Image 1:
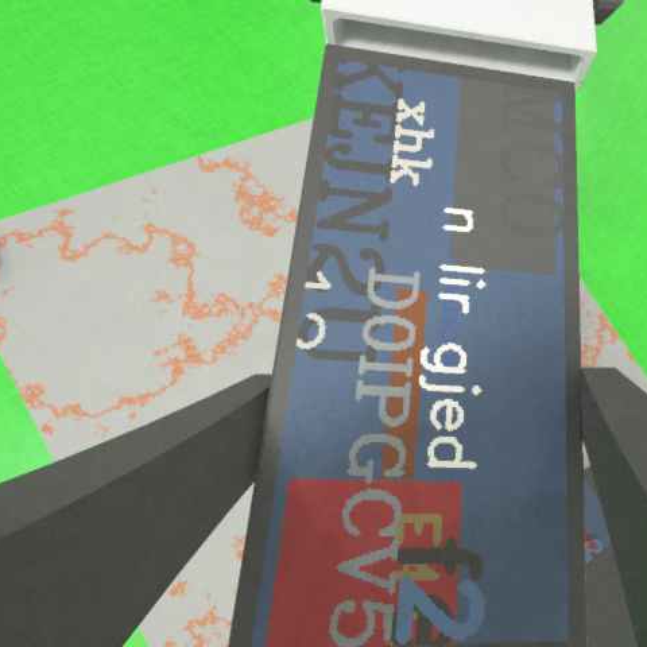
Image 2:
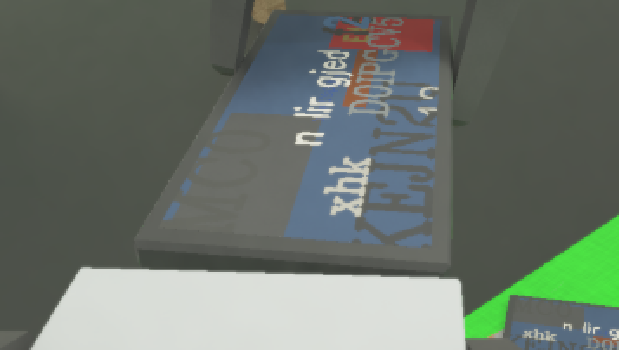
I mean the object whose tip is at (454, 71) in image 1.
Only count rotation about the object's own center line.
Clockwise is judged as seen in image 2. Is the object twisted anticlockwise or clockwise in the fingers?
anticlockwise
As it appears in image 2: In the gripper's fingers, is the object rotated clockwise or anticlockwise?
anticlockwise
